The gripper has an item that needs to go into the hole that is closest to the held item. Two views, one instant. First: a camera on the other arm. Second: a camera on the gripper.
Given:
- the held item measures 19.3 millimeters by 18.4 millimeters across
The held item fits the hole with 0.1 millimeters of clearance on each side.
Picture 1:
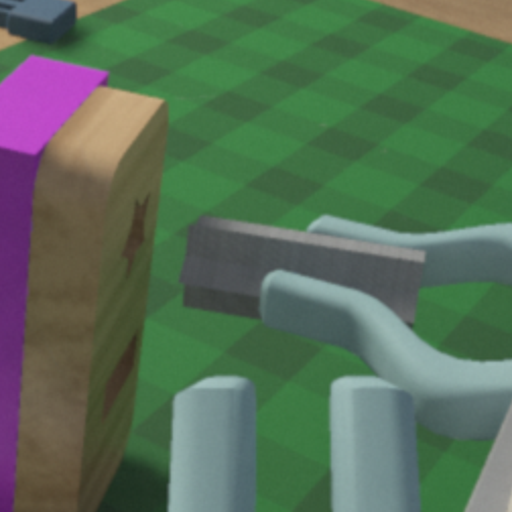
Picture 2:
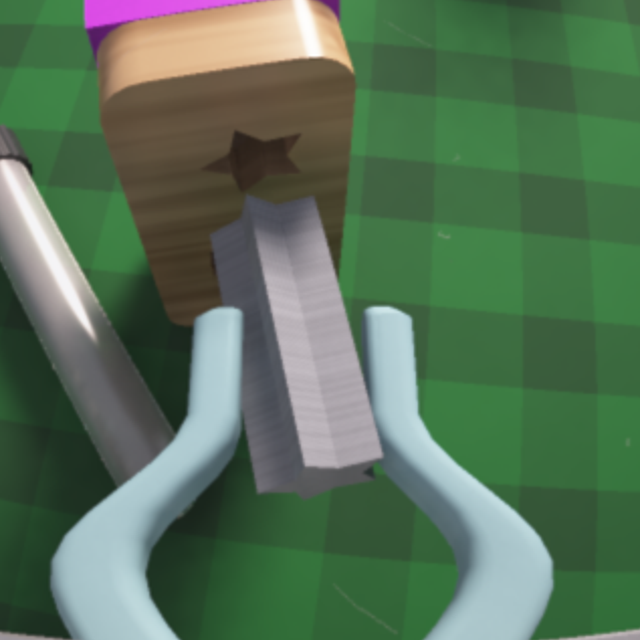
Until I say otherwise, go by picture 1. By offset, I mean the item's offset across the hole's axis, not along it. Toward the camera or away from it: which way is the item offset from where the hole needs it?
Away

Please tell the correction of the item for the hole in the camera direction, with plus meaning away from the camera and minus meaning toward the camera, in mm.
-2 mm

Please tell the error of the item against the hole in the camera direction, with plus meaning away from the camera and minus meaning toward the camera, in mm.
+2 mm

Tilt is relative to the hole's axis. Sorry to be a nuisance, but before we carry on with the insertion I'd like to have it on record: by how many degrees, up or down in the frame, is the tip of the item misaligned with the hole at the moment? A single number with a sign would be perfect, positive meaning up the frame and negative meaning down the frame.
-4°

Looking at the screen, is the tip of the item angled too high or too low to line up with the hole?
Too low

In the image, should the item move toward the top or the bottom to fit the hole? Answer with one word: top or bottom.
top
